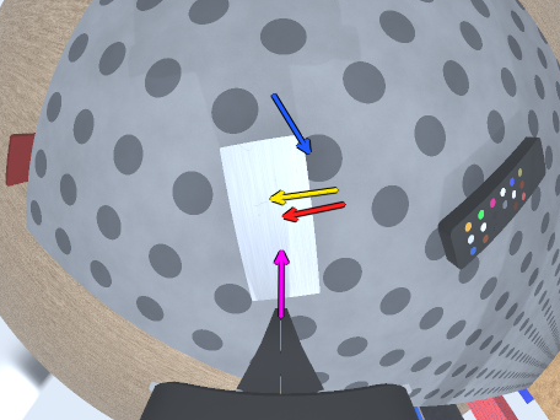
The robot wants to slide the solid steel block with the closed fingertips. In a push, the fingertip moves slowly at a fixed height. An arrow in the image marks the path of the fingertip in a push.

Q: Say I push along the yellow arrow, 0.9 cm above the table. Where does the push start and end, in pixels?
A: From [336, 190] to [272, 198]

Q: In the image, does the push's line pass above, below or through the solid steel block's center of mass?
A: Above it

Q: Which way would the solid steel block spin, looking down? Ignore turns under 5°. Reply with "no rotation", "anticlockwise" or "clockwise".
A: anticlockwise
